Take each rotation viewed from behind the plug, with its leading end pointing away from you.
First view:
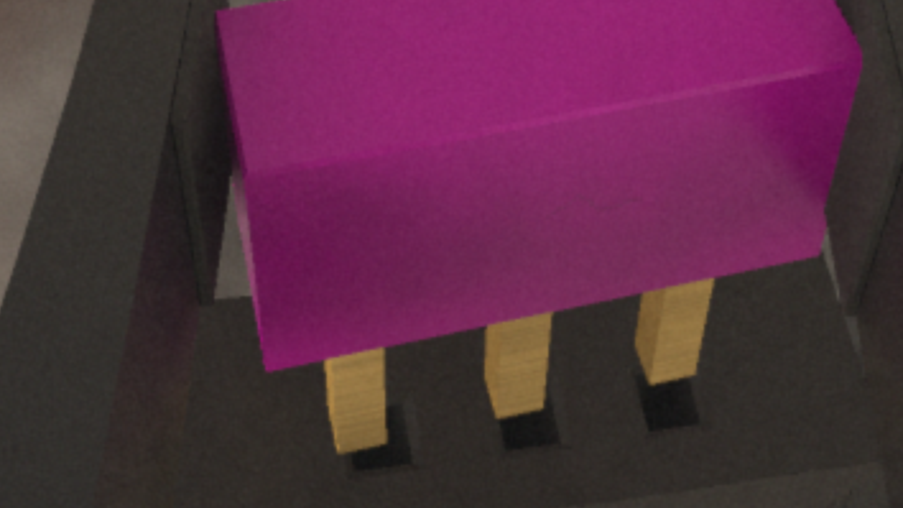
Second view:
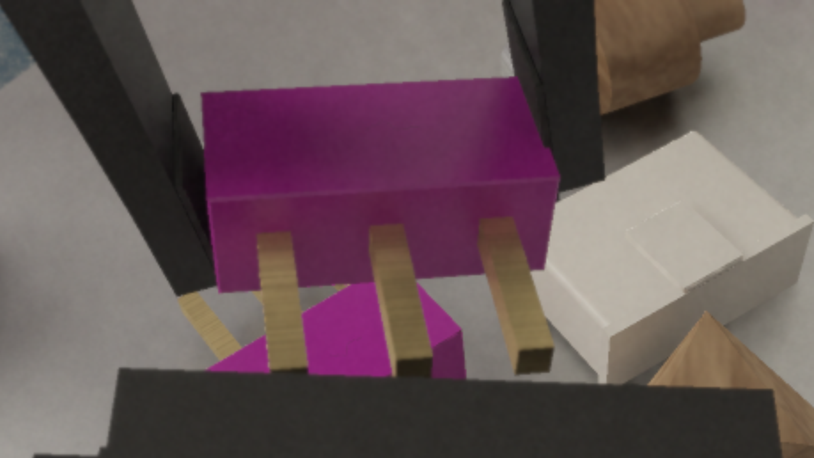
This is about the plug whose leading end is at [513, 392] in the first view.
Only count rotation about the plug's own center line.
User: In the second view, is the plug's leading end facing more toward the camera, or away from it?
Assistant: toward

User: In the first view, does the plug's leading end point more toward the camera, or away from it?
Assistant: away

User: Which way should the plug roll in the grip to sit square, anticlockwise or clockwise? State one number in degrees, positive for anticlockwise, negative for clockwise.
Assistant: -15
